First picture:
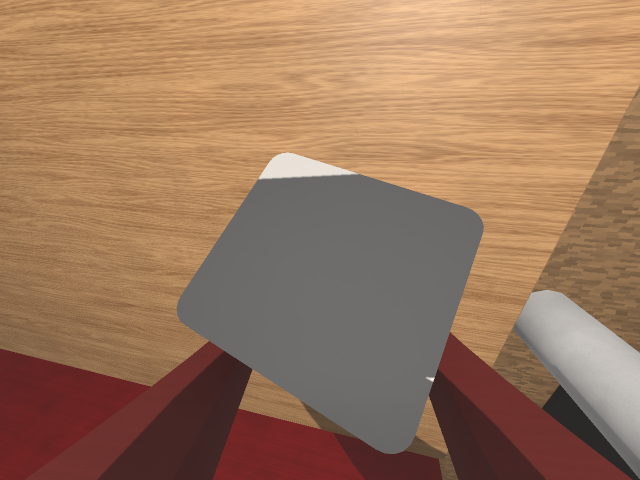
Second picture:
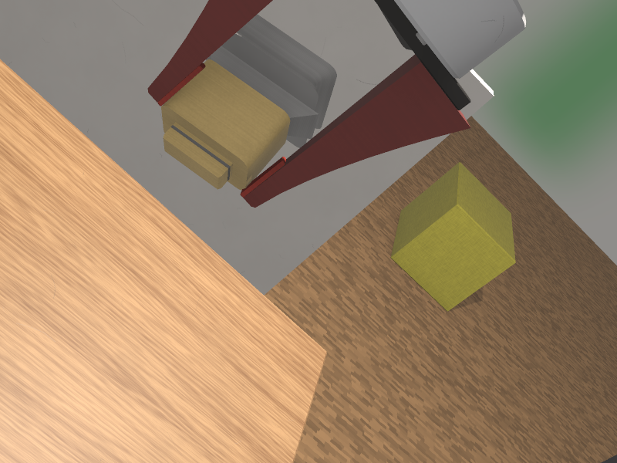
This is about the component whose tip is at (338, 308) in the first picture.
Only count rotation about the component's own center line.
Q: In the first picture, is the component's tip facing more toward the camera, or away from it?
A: away
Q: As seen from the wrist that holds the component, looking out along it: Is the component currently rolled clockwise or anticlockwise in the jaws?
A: clockwise
